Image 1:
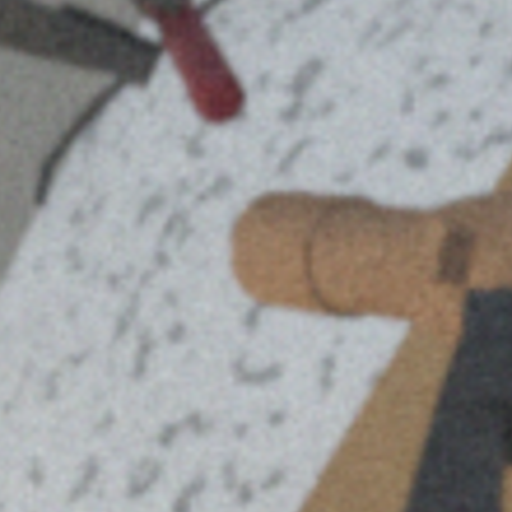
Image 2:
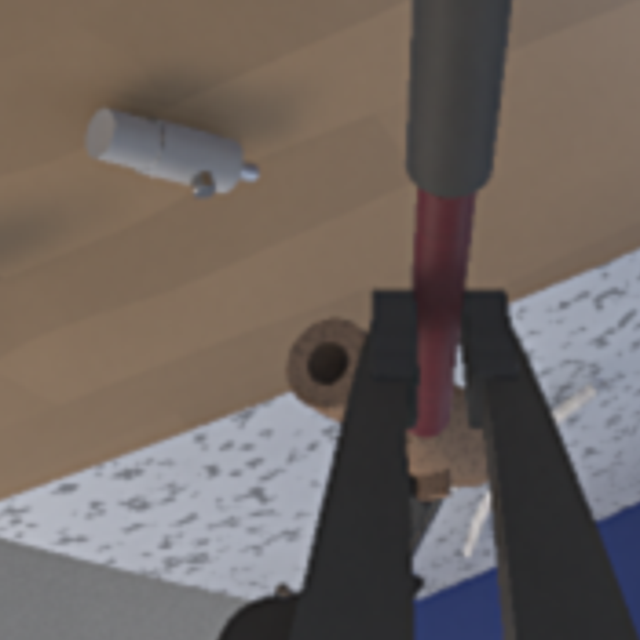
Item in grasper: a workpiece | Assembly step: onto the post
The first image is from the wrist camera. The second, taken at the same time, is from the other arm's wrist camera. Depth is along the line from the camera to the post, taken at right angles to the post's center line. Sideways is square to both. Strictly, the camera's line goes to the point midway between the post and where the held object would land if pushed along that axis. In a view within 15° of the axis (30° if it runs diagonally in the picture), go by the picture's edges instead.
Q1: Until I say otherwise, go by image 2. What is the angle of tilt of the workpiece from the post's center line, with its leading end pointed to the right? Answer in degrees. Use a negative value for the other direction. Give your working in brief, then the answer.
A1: Leading end at [328, 363]
50 mm back along its center line: [433, 428]
If it were straight, that would be at [331, 502]
The difference has a component of 100.0 px to the right
At about 4.96 px/mm, that's 100.0 / 4.96 = 20.2 mm
Its tail end leans asin(20.2 / 50) = 24° that way, so its leading end points to the left
Final answer: -24
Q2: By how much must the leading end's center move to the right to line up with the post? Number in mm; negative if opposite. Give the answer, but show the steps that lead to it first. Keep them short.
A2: Leading end at [328, 363], post at [425, 422]
Gap along the axis ≈ 4.4 mm
Pushed straight on, it lands at [327, 348]
Its miss has a component of 100.1 px to the left
Scale that way ≈ 6.23 px/mm
Offset = 100.1 / 6.23 = 16.1 mm
Final answer: 16.1
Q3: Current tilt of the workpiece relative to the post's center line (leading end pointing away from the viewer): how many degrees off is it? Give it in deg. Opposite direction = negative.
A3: -19
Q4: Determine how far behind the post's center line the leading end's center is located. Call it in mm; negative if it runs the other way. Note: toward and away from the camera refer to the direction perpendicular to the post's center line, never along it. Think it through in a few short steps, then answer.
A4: Image 2: leading end at [328, 363], post at [425, 422]
Image 1: leading end at [276, 248], post at [221, 102]
Let g be the gap along the axis, d the offset away from image 2's camera, and s the offset to the right in image 2
s ≈ -16.1 mm
In image 2 it looks -8.3 mm out along the axis: 0.53 g - 0.85 d - 0.07 s = -8.3
In image 1 it looks 21.2 mm out along the axis: 0.36 g + 0.7 d - 0.62 s = 21.2
Solving: g = 4.3 mm, d = 13.8 mm
Final answer: 13.8
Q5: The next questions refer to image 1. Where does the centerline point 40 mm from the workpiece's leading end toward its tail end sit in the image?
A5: [476, 272]
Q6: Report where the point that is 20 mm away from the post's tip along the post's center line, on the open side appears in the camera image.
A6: [248, 153]
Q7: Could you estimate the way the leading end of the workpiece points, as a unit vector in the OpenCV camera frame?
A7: [-0.69, -0.02, 0.72]
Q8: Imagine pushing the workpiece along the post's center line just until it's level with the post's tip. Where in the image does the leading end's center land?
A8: [269, 235]
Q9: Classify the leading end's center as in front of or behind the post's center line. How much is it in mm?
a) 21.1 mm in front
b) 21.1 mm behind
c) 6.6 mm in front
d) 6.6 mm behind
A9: b
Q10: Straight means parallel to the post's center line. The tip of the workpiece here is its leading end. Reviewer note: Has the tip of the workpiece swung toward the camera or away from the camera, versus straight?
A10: The tip has swung 4° away from the camera.
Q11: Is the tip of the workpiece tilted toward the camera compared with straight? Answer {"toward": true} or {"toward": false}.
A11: {"toward": false}
